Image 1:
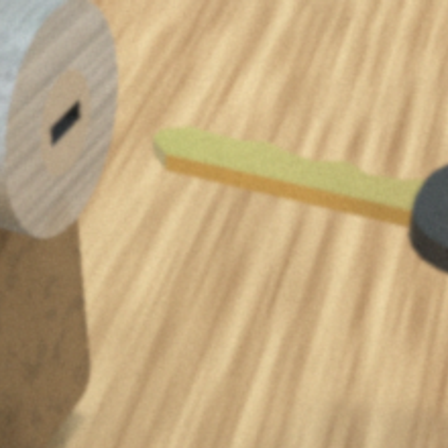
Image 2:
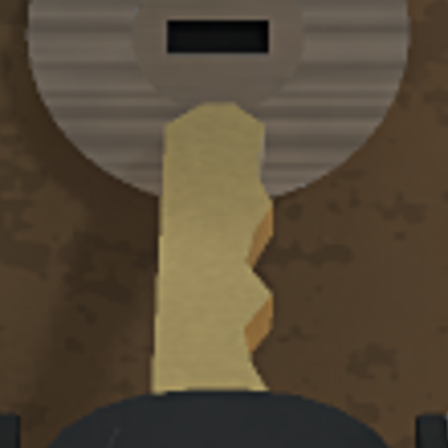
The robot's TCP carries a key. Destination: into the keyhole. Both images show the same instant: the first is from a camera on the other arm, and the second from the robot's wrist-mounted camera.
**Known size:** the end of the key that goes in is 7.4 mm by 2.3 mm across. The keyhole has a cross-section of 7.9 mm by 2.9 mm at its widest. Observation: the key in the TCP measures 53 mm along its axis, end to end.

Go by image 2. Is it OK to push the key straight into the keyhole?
Yes. It's lined up and straight, so slide it straight in.
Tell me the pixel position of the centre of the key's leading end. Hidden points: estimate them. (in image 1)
(156, 142)
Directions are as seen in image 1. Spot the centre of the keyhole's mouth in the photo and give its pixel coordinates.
(65, 122)
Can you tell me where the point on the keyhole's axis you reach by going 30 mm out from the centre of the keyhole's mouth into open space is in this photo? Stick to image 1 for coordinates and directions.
(285, 173)
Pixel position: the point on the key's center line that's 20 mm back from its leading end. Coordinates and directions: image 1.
(309, 177)
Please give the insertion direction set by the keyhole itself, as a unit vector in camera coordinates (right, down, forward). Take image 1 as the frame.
[-0.90, -0.30, 0.32]
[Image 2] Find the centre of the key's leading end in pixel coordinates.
(218, 118)
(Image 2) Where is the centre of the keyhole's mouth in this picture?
(218, 37)
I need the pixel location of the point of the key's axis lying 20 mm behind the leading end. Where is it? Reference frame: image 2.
(218, 280)
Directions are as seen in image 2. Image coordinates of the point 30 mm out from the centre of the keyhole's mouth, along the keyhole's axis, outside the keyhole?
(217, 255)
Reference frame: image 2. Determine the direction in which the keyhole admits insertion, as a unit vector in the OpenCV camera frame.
[0.00, -0.32, 0.95]
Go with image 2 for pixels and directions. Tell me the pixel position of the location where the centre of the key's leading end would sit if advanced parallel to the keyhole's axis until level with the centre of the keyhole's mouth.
(218, 34)
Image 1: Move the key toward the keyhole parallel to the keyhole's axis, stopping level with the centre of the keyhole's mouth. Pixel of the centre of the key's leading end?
(65, 121)
